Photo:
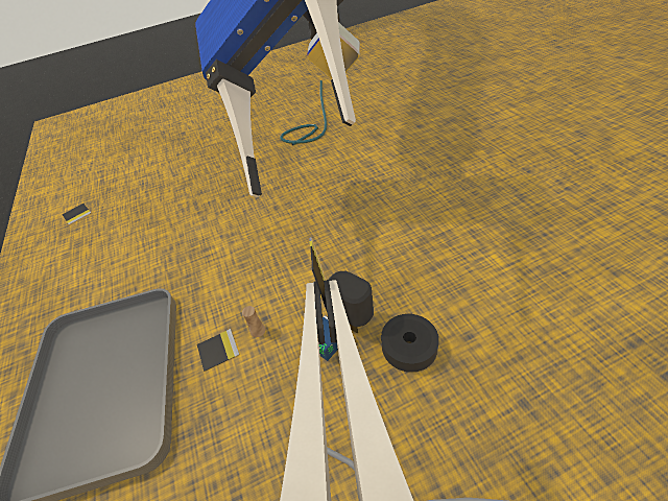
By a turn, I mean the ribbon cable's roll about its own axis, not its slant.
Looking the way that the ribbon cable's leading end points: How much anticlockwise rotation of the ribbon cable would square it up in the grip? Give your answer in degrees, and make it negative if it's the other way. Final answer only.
-11.4
